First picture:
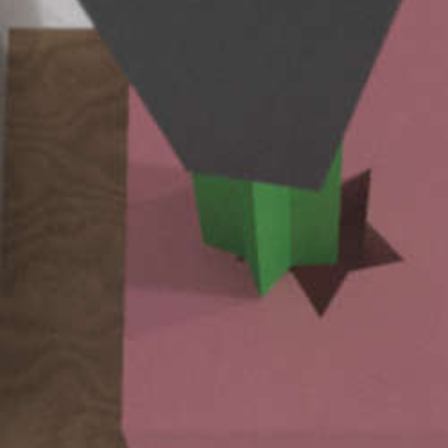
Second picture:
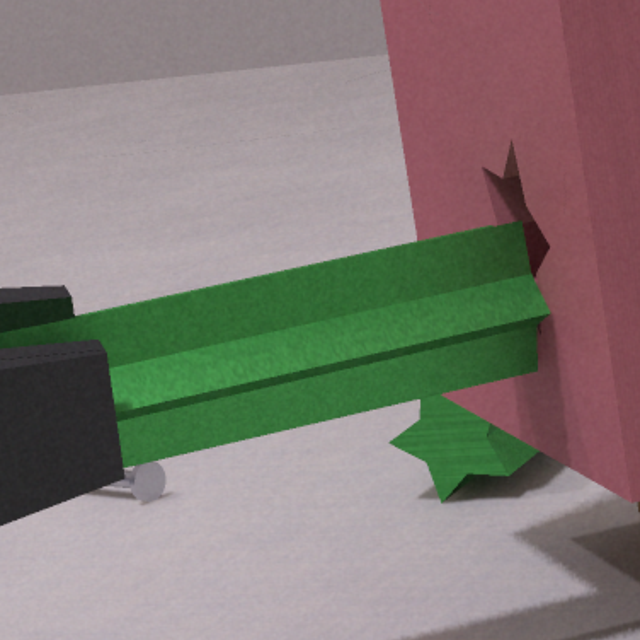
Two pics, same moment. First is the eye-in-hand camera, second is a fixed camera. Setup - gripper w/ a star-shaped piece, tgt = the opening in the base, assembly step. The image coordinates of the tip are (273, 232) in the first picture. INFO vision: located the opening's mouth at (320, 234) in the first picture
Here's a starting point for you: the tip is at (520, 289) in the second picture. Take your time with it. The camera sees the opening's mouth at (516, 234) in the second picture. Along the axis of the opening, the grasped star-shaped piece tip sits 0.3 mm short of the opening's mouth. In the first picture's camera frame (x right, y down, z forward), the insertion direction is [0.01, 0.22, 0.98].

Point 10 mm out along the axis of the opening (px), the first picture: (322, 200)
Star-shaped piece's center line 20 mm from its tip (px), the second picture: (319, 334)
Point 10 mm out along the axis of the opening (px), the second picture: (415, 254)
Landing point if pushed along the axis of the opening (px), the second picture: (523, 288)
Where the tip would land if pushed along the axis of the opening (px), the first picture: (273, 233)
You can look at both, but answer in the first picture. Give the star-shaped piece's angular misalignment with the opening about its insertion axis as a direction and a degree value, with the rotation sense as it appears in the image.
clockwise 9 deg
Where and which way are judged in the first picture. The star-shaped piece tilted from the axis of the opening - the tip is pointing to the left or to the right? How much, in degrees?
1° right
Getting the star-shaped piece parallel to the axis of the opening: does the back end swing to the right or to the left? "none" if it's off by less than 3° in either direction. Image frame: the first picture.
none
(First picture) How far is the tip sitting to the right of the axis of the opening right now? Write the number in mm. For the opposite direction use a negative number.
-5.2
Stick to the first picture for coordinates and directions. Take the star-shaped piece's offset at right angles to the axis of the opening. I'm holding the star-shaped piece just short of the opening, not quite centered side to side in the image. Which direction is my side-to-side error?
Leftward.
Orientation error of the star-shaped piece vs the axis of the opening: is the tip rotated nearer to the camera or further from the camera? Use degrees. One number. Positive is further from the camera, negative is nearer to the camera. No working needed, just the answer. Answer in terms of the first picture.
1
